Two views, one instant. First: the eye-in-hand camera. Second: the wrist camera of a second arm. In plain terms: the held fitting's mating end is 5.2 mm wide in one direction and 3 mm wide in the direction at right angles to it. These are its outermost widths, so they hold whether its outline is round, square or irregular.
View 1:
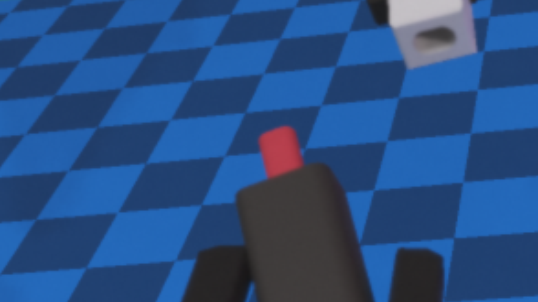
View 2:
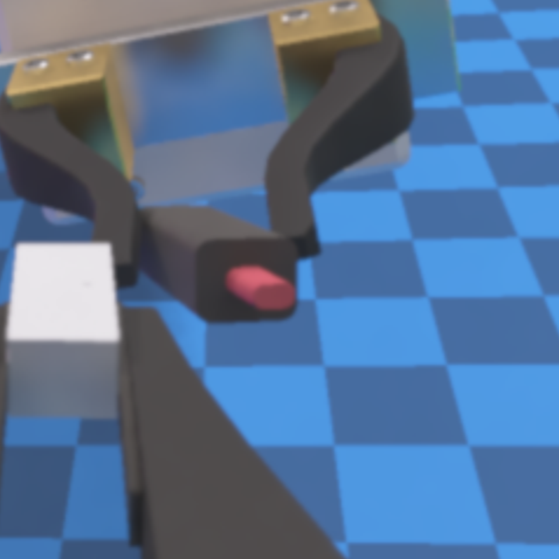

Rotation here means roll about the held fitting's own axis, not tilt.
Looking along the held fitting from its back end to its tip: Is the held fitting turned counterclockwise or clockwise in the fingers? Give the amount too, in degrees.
10.2° counterclockwise
